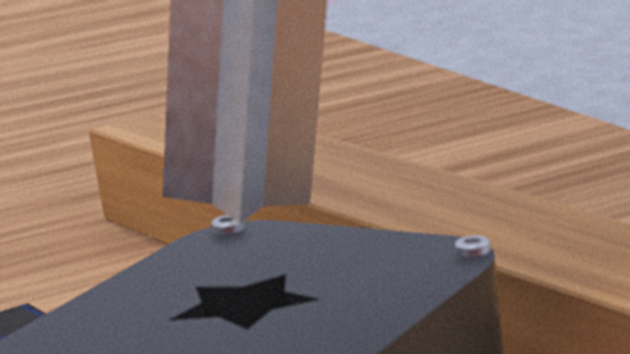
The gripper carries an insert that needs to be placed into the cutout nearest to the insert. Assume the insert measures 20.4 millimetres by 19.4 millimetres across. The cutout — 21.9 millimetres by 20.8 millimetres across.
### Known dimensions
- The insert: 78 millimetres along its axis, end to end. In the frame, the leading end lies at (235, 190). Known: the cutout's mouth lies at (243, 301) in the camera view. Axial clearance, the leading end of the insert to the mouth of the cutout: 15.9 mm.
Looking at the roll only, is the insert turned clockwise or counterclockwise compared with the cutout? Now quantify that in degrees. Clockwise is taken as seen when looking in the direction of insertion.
0°

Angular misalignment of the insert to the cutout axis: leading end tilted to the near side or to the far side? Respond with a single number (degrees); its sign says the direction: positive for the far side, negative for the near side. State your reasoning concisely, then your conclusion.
If it were straight, the insert would be seen about 73° from end-on
It's seen about 66° from end-on
Its rear end leans 73 - 66 = 7° to the near side, so its leading end points to the far side
=> 7

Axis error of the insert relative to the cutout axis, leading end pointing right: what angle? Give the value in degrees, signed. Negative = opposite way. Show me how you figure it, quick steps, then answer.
Leading end at (235, 190)
20 mm back along its center line: (244, 55)
If it were straight, that would be at (214, 50)
The difference has a component of 28.2 px right
At about 7.45 px/mm, that's 28.2 / 7.45 = 3.8 mm
Its rear end leans asin(3.8 / 20) = 11° that way, so its leading end points left
=> -11

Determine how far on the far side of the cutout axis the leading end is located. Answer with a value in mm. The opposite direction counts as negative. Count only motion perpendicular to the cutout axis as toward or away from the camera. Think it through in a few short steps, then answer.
Leading end at (235, 190), cutout at (243, 301)
Gap along the axis ≈ 15.9 mm
Pushed straight in, it lands at (251, 296)
Its miss has a component of 3.9 px to the far side
Scale that way ≈ 2.4 px/mm
Offset = 3.9 / 2.4 = 1.6 mm
=> 1.6

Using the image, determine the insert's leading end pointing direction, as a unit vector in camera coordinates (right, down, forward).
[-0.14, 0.85, 0.50]

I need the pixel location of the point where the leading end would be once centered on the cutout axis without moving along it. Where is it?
(227, 195)
